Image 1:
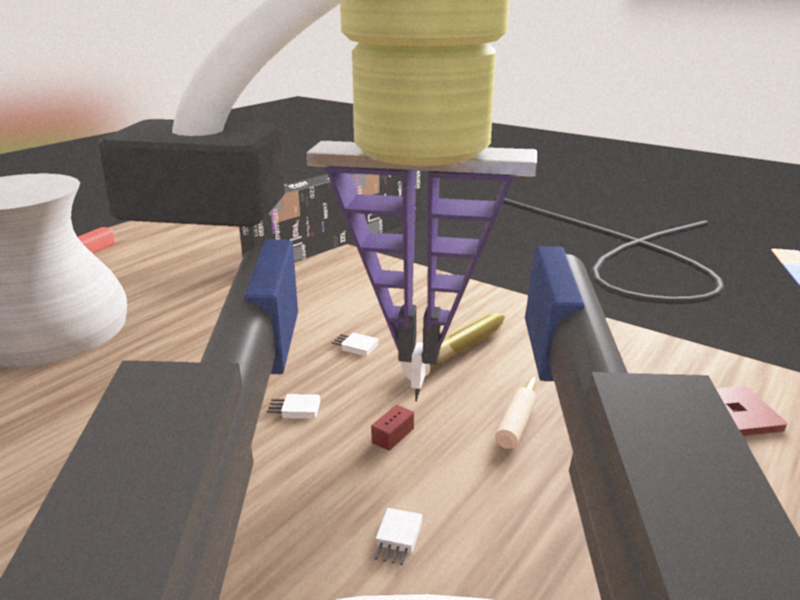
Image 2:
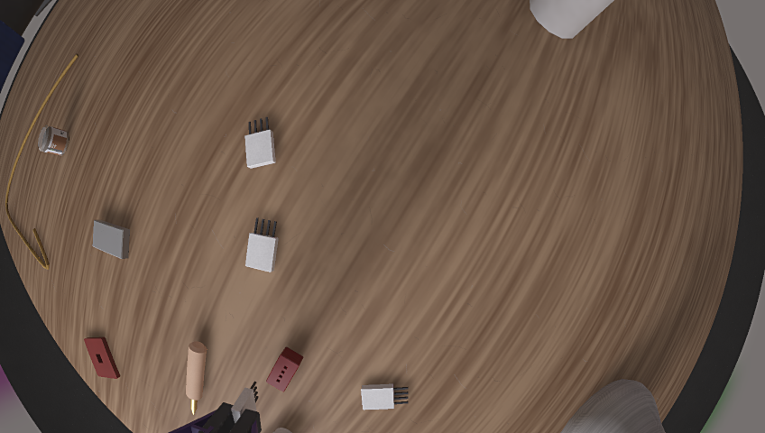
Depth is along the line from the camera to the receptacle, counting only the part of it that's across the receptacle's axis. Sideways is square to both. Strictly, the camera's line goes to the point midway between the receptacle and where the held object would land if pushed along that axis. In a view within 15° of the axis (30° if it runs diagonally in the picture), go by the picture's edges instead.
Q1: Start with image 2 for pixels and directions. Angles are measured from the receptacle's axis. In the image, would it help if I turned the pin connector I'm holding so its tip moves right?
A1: Yes
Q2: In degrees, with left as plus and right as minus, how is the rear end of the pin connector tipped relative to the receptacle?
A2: -3°
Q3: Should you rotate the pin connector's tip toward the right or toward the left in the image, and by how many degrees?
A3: Toward the right, 3°
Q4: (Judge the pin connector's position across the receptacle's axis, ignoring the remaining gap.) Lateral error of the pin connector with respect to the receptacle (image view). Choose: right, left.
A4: Left
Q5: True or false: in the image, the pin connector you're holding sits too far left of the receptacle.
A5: True
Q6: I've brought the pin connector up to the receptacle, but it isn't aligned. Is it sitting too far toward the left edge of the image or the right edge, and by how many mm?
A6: The left edge, 7 mm
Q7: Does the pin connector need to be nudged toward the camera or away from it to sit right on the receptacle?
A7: Toward it
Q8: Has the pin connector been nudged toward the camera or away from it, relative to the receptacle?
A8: Away from it
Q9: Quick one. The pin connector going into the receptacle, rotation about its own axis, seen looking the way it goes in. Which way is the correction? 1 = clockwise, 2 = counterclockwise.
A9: 1
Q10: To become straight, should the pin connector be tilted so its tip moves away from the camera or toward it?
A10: It should be tilted so its tip moves away from the camera.
